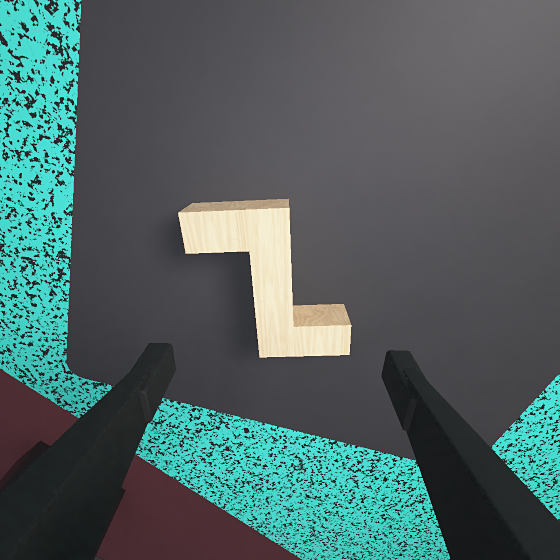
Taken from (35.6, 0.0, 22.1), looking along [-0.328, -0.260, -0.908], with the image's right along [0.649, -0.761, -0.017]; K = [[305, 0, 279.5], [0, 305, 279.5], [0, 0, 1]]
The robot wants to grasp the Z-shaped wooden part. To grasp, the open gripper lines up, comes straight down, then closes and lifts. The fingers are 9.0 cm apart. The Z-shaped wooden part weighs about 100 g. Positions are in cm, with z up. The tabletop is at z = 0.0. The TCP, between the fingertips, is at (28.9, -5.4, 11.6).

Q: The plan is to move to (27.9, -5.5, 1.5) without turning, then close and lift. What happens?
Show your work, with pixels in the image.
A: Open fingertips: (213, 278) and (334, 282)
Their height above the table: 1.5 cm
Way in: clear.
The fingers overlap it by 1.7 cm from their tips.
Width at the pads: 2.7 cm
Once gripped, the pads press on it head-on.
Weight: about 100 g
Center of mass: (273, 281), 0.1 cm horizontally from the middle of where it's gripped
The pads can hold that.
Answer: It's held firmly, and lifts cleanly.
